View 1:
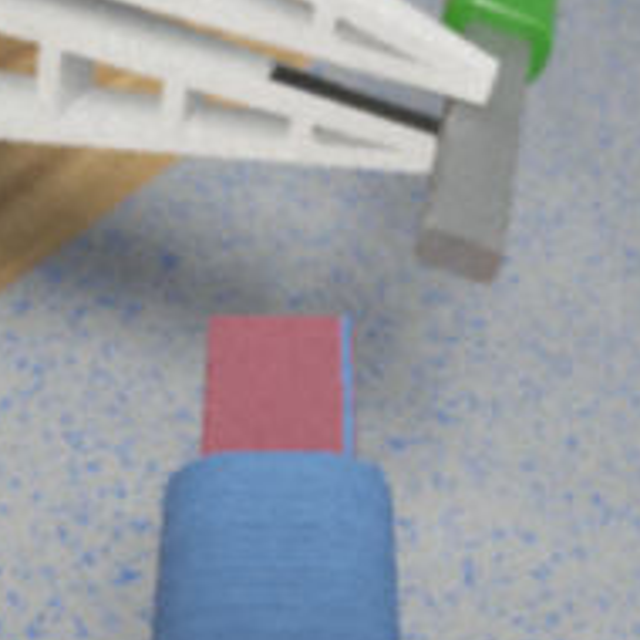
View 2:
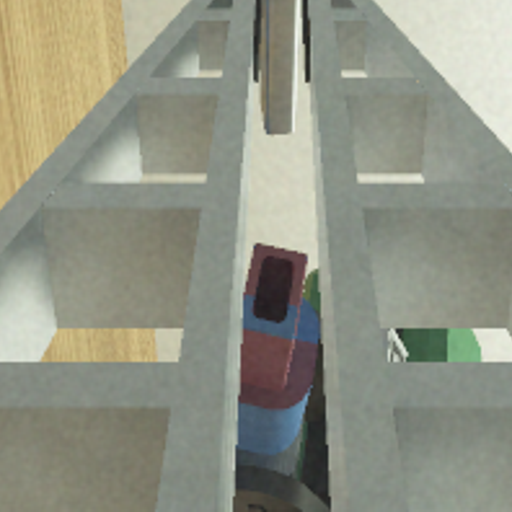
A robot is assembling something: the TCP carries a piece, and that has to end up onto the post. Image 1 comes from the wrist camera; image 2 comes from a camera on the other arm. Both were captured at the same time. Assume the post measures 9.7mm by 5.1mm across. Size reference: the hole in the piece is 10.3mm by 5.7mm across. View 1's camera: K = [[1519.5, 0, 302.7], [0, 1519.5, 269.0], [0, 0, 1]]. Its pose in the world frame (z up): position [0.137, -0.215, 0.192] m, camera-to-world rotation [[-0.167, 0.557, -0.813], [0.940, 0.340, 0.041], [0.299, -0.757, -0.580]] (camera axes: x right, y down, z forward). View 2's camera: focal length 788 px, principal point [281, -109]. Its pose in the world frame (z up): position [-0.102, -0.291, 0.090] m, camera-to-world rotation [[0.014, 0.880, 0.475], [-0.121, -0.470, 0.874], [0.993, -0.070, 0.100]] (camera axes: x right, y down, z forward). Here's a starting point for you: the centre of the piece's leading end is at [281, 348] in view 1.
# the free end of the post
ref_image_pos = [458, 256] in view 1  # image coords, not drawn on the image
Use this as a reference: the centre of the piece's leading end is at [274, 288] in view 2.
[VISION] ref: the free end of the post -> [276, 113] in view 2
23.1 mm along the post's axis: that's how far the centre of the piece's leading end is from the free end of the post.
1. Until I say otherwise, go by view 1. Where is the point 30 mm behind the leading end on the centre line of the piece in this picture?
[277, 594]
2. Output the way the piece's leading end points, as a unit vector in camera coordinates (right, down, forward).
[0.00, -0.67, 0.75]
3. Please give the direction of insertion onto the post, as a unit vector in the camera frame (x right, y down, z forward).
[0.18, -0.58, 0.79]
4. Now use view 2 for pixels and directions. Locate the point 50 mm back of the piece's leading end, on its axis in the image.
[255, 399]
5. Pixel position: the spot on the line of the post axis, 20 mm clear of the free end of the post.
[274, 195]
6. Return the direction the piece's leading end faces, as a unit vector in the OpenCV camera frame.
[0.08, -0.77, -0.63]
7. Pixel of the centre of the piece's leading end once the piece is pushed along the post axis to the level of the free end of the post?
[276, 190]
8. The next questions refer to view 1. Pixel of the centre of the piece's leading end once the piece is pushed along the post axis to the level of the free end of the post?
[319, 220]
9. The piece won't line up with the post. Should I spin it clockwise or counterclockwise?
Spin it 17.8° clockwise.
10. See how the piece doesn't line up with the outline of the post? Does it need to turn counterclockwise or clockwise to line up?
clockwise
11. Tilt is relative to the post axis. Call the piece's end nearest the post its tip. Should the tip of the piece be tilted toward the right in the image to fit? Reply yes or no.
yes
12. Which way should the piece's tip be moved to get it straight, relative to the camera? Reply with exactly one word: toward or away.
away
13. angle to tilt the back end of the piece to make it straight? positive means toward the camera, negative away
+3.8°
